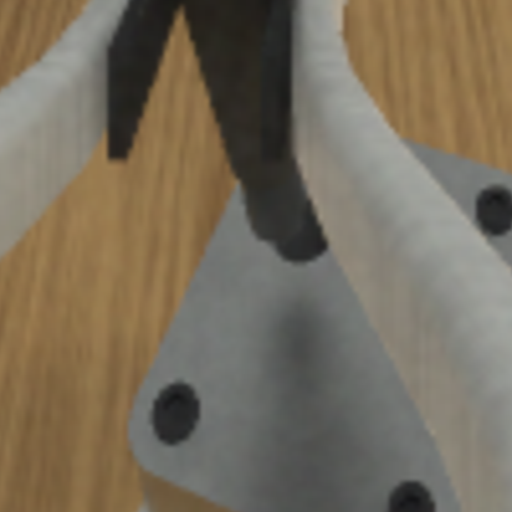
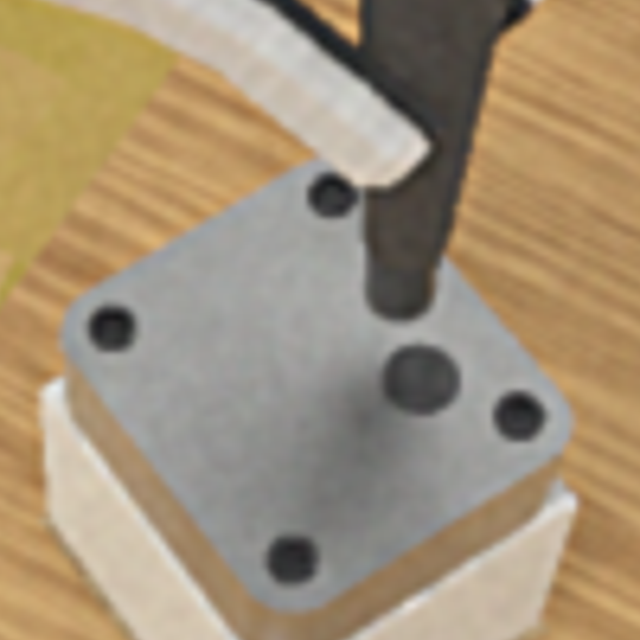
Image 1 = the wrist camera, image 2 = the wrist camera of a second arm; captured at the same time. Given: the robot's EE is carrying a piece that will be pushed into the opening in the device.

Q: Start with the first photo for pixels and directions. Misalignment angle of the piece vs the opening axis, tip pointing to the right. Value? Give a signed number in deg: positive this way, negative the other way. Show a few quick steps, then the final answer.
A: Tip at (278, 211)
30 mm back along its center line: (245, 49)
If it were straight, that would be at (250, 39)
The difference has a component of 6.0 px to the left
At about 9.11 px/mm, that's 6.0 / 9.11 = 0.7 mm
Its rear end leans asin(0.7 / 30) = 1° that way, so its tip points to the right
Answer: 1

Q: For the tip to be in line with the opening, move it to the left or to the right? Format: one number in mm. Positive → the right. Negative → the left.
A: 2.8

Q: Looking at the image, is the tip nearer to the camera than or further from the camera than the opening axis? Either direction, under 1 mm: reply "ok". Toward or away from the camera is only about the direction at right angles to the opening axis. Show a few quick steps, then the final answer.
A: The first photo: tip at (278, 211), opening at (303, 227)
The second photo: tip at (399, 293), opening at (421, 379)
Let g be the gap along the axis, d the offset away from the first photo's camera, and s the offset to the right in the first photo
s ≈ -2.8 mm
In the first photo it looks 2.3 mm out along the axis: 0.53 g + 0.85 d + 0.01 s = 2.3
In the second photo it looks -3.8 mm across the axis (right is positive): 0.99 d - 0.15 s = -3.8
Solving: g = 11.2 mm, d = -4.3 mm
Answer: Nearer

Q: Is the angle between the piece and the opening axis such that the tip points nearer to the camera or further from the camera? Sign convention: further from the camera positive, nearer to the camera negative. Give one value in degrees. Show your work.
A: Tip at (278, 211)
30 mm back along its center line: (245, 49)
If it were straight, that would be at (250, 39)
The difference has a component of 7.8 px nearer to the camera
At about 7.89 px/mm, that's 7.8 / 7.89 = 1.0 mm
Its rear end leans asin(1.0 / 30) = 2° that way, so its tip points further from the camera
Answer: 2

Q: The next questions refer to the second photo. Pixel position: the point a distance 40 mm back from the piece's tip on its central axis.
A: (424, 64)

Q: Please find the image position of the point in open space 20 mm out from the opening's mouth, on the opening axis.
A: (439, 286)

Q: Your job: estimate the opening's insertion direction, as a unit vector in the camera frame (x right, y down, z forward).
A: [0.07, 0.45, 0.89]

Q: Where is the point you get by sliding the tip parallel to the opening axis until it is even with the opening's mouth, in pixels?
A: (390, 344)

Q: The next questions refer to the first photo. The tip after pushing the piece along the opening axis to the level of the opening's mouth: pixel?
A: (287, 269)

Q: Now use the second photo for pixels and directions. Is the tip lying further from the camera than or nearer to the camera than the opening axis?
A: Further

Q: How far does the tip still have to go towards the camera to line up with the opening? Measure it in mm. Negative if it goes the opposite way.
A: 3.4
